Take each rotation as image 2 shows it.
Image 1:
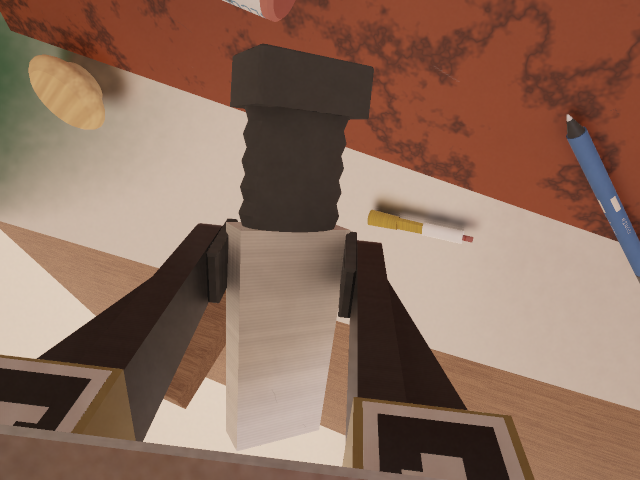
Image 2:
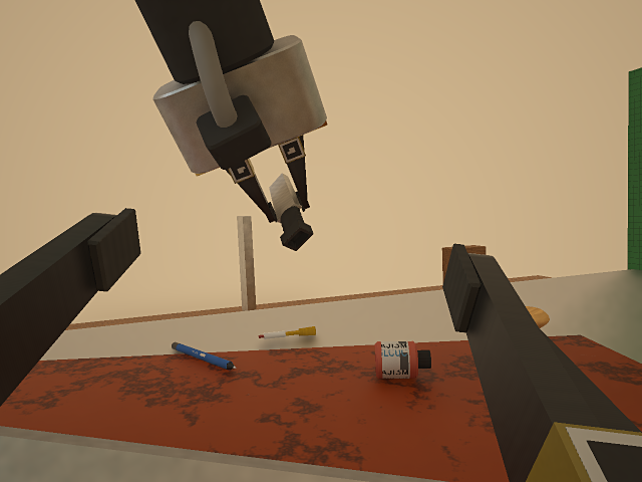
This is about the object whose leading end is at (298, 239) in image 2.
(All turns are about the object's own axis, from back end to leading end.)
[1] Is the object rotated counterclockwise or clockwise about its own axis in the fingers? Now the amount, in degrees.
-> 32° counterclockwise

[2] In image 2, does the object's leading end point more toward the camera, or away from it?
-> Toward
